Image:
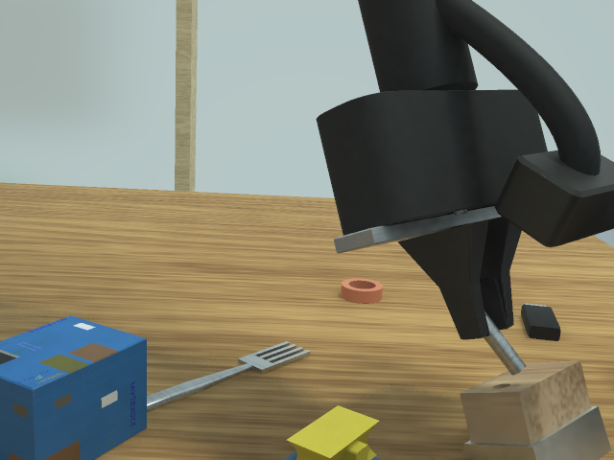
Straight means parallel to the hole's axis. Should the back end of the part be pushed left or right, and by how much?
Right, 23.9°
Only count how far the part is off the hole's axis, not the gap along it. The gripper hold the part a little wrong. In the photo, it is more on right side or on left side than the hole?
Right side
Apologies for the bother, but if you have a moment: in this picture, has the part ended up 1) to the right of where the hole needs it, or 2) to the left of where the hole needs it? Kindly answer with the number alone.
1
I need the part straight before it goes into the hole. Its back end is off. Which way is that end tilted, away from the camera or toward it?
Toward the camera.
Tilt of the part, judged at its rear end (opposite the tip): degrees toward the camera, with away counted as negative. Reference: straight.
6.0°
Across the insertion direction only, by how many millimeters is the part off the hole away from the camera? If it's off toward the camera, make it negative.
-4 mm
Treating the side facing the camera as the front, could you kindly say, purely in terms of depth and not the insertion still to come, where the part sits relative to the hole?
In front of it
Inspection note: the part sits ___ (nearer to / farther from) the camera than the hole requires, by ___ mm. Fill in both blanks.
Nearer to, 4 mm
